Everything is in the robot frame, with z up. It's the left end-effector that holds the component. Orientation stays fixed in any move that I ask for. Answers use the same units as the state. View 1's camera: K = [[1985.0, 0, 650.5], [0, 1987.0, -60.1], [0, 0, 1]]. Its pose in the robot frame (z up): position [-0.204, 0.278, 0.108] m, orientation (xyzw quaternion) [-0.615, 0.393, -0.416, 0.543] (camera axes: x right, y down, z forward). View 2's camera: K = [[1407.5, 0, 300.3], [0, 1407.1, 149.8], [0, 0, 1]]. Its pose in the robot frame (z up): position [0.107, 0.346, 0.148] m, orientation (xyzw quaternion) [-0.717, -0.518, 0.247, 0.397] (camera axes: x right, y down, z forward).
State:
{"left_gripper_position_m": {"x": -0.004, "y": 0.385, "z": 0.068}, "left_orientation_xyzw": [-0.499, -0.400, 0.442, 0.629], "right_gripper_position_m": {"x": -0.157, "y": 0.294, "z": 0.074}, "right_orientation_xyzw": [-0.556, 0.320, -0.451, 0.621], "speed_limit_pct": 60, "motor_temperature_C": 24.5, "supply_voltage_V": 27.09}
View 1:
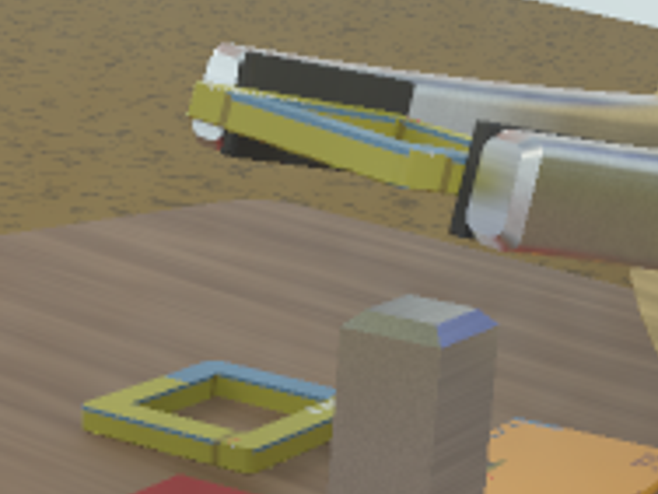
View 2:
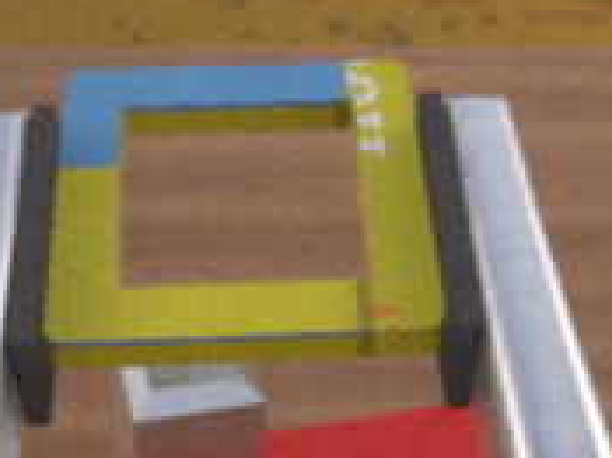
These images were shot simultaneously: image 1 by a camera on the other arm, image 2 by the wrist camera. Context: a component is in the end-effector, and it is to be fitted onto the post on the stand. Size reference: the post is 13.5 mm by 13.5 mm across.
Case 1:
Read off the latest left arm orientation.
[-0.499, -0.400, 0.442, 0.629]
